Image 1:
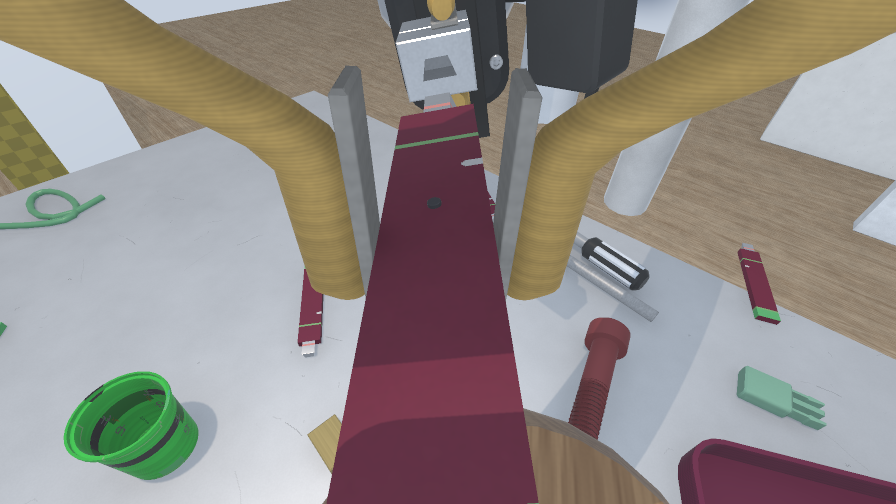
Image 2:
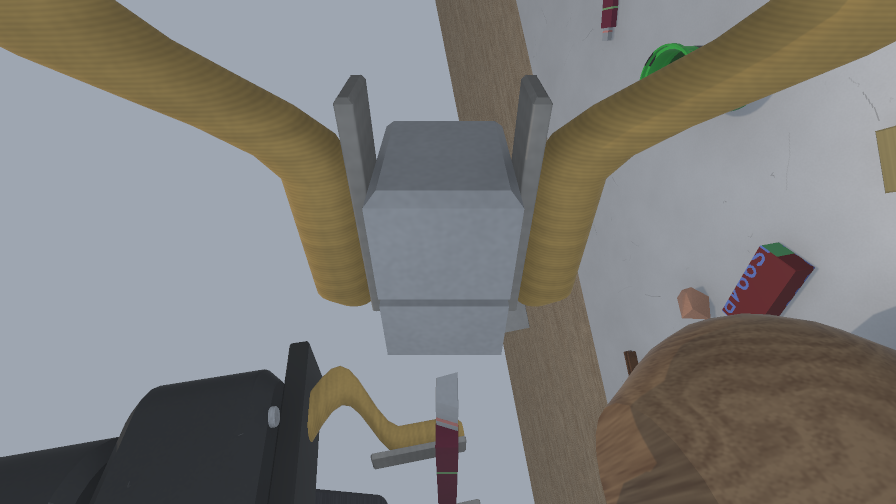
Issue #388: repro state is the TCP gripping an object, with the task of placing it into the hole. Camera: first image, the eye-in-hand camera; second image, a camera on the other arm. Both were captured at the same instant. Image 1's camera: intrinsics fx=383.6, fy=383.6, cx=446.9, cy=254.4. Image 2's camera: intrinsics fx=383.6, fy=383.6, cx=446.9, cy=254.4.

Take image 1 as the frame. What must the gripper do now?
It's lined up and straight, so guide it straight in.
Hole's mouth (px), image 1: (438, 67)
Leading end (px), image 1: (439, 104)
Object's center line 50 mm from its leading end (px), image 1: (437, 277)
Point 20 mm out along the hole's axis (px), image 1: (437, 96)
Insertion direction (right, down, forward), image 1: [-0.01, -0.67, 0.74]
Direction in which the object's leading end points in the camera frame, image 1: [-0.01, -0.67, 0.74]
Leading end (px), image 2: (446, 389)
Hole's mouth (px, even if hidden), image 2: (444, 303)
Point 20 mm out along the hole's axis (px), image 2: (445, 377)
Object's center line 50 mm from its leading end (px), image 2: (447, 485)
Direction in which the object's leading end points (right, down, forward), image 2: [0.00, -0.75, -0.66]
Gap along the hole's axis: 24 mm
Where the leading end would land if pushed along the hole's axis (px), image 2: (446, 304)
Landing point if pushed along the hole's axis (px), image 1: (439, 68)
